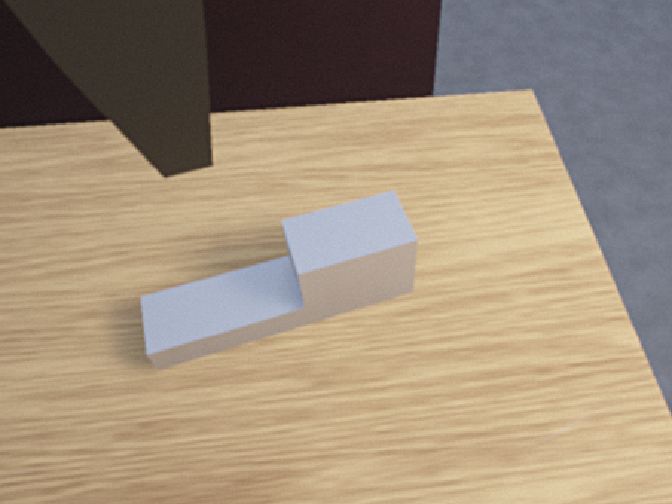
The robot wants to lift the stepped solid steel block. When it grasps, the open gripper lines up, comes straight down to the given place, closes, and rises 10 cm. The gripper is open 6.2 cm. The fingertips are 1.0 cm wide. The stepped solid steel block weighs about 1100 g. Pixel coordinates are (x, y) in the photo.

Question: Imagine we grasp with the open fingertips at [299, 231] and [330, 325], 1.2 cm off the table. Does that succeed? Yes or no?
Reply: Yes
